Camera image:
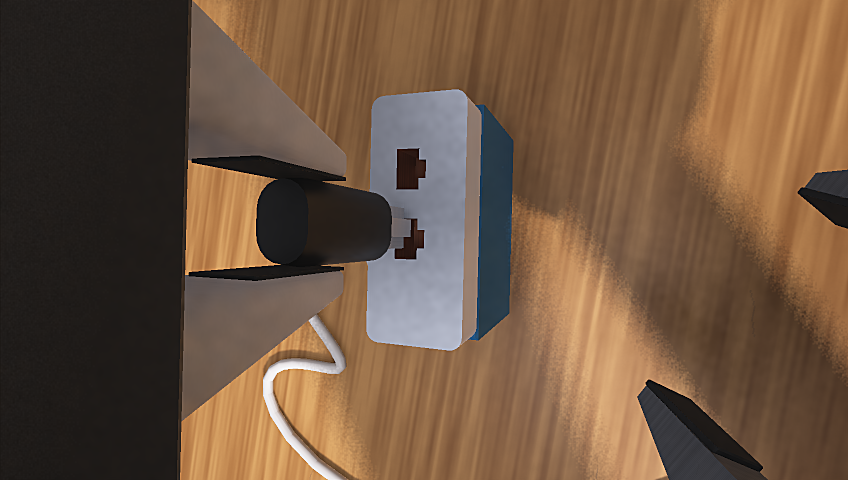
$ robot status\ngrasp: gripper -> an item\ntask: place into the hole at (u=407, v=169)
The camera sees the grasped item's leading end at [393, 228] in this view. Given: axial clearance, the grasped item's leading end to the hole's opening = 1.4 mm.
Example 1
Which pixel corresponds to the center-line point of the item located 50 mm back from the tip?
[283, 221]
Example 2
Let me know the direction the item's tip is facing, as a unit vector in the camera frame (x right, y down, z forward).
[0.34, 0.01, 0.94]
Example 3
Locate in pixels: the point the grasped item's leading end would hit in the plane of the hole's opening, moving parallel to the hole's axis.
[395, 228]
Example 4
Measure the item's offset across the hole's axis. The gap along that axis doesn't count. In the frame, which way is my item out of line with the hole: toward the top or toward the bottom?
bottom
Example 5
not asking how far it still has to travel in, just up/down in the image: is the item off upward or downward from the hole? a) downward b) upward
a
